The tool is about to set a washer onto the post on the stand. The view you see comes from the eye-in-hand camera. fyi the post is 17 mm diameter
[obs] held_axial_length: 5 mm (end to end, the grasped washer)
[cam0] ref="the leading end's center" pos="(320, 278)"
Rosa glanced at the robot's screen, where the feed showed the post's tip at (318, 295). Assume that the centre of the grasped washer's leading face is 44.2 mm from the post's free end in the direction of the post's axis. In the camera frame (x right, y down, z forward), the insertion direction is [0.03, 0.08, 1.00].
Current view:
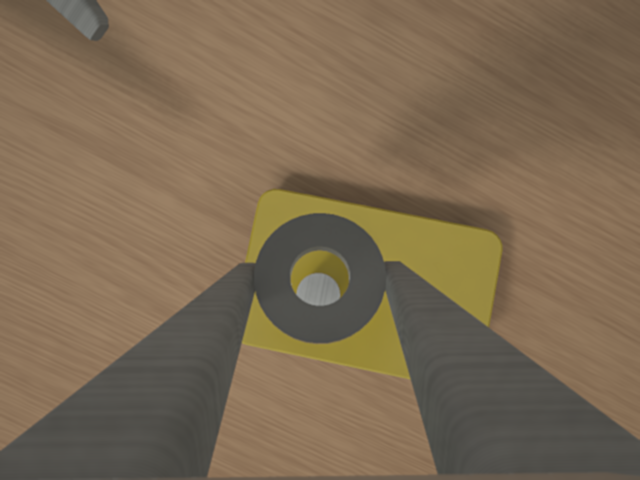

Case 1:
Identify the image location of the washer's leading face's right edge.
(384, 279)

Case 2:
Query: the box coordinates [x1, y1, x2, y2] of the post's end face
[296, 273, 339, 316]

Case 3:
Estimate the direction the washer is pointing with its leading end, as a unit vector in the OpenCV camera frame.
[0.00, 0.27, 0.96]

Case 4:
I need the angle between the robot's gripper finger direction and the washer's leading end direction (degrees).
35 deg

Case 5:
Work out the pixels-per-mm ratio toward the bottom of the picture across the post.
2.6

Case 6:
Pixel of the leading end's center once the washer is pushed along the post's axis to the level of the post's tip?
(323, 278)

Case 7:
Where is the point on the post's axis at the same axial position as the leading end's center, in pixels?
(313, 300)

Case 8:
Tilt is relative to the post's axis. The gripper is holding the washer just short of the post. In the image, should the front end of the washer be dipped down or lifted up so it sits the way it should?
up

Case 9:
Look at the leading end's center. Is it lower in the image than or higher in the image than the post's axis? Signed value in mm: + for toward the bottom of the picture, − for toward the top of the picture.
-6.4

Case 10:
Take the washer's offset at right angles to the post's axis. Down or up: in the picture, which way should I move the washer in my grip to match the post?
down
